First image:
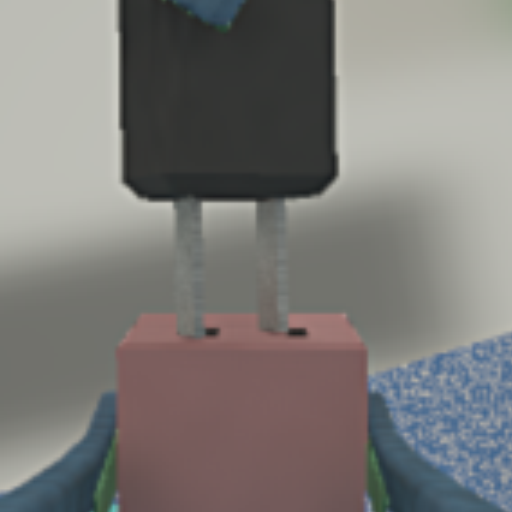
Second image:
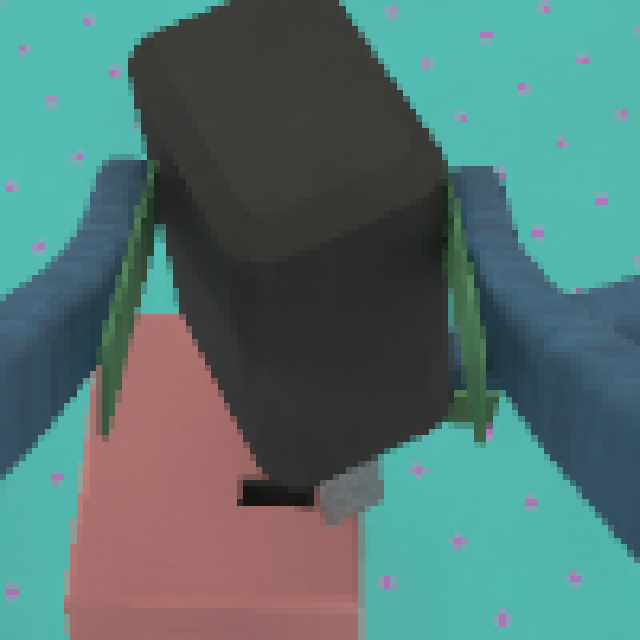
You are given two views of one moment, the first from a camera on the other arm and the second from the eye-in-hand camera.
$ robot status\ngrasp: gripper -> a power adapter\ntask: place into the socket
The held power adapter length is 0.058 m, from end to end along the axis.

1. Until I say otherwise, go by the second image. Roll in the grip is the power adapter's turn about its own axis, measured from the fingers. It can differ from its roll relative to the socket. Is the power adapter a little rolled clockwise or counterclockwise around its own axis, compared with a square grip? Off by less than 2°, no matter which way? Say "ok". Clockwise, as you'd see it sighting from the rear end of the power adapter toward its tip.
counterclockwise

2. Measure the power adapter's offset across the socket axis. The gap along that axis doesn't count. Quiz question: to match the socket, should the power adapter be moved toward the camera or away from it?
Away from it

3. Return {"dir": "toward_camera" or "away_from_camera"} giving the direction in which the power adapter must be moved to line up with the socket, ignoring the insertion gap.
{"dir": "away_from_camera"}

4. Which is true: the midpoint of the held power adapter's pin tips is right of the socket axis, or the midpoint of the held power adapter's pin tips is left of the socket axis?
right

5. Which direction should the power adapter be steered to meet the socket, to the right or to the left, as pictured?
It should be steered to the left.

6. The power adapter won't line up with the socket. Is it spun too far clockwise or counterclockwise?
It's spun 26.2° too far counterclockwise.

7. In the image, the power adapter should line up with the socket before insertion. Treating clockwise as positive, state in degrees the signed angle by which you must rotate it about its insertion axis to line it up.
+26.2°

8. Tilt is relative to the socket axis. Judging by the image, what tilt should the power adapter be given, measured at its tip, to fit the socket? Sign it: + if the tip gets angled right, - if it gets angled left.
-5.2°

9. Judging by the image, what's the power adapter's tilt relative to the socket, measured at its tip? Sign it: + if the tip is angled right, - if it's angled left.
5.2°
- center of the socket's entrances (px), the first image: [252, 333]
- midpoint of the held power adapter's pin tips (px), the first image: [232, 335]
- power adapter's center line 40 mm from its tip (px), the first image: [226, 47]
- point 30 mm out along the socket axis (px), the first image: [253, 122]
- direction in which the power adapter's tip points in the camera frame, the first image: [0.02, 1.00, -0.02]
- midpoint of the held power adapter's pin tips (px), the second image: [326, 459]
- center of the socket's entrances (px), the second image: [279, 437]
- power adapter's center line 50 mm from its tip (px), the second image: [286, 155]
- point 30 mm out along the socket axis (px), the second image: [280, 262]
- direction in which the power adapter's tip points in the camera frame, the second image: [0.08, 0.74, 0.66]
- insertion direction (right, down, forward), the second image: [-0.01, 0.76, 0.65]
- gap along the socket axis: 0.5 mm
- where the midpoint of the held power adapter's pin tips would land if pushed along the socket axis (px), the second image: [326, 462]
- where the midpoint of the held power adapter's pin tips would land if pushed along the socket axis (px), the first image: [232, 338]

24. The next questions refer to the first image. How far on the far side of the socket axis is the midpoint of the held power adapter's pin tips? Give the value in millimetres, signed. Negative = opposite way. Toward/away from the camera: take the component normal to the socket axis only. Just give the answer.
-5.0

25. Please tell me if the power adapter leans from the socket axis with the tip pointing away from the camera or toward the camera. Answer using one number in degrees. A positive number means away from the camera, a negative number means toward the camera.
-5.2

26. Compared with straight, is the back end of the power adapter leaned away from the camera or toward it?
Away from the camera
